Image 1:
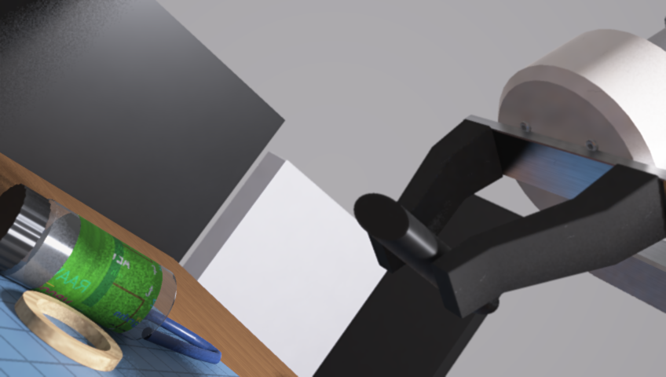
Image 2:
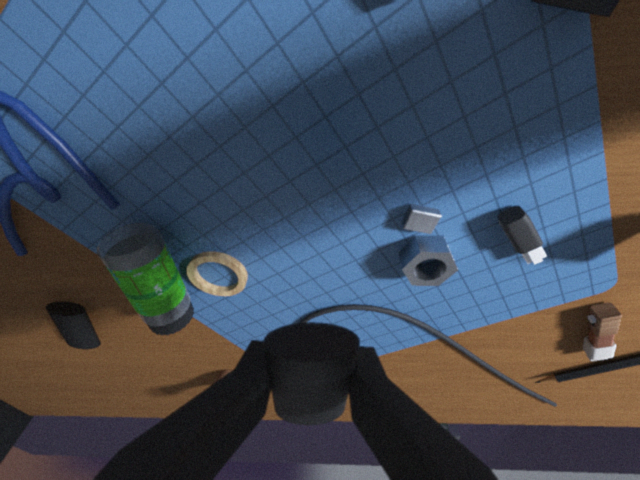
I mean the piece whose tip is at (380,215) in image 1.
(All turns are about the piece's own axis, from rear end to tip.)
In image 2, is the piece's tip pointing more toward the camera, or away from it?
Away
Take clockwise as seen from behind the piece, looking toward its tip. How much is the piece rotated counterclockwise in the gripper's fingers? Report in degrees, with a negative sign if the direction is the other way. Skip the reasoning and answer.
3
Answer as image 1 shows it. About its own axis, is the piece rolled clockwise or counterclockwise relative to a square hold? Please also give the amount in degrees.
Clockwise, 3°
